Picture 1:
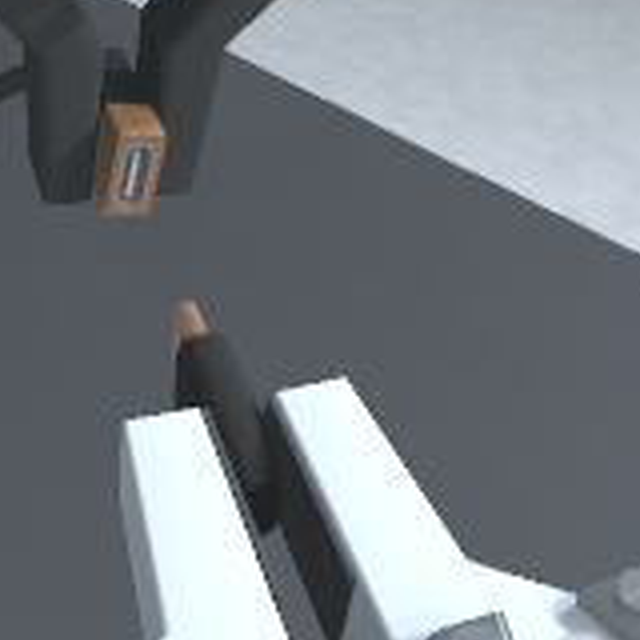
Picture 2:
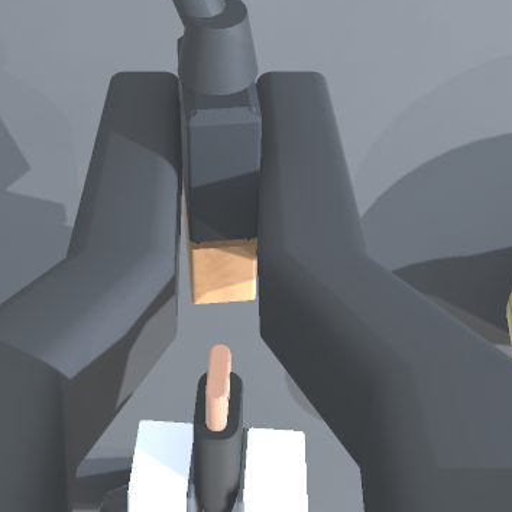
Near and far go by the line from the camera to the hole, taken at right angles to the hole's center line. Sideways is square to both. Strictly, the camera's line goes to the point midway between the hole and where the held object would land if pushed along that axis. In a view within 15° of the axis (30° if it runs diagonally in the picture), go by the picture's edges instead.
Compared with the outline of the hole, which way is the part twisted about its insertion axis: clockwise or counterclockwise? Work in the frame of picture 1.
It's twisted counterclockwise.
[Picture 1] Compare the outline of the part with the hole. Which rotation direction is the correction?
Clockwise
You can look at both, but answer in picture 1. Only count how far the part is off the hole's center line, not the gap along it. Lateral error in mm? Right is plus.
-1 mm
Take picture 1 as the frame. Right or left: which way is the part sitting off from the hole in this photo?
left
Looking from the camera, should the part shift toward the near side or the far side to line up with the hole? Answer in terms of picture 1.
Near side
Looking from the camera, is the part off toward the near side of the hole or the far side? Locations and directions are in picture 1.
Far side
